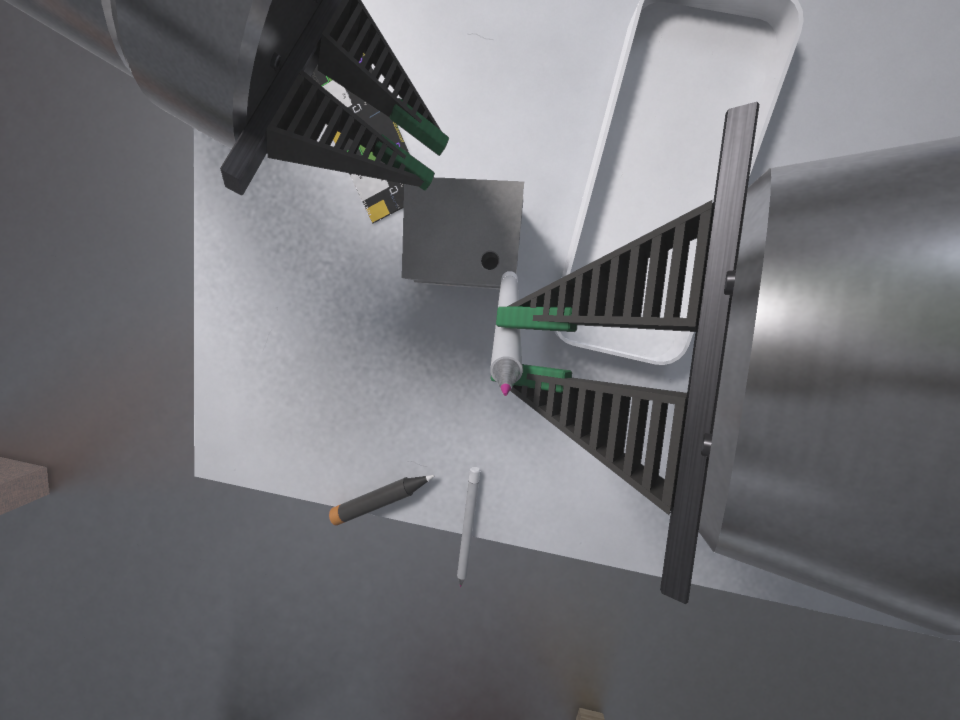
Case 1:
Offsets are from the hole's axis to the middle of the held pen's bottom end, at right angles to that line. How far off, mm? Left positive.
-12.0 mm
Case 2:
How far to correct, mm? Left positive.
12.0 mm
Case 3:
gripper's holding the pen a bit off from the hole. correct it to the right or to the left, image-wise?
to the left
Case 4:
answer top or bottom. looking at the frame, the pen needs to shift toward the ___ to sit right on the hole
top
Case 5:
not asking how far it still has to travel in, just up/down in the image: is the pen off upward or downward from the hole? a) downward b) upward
a
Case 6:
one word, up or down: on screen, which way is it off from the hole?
down
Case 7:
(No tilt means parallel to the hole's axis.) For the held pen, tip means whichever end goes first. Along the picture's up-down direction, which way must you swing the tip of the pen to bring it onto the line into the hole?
Downward
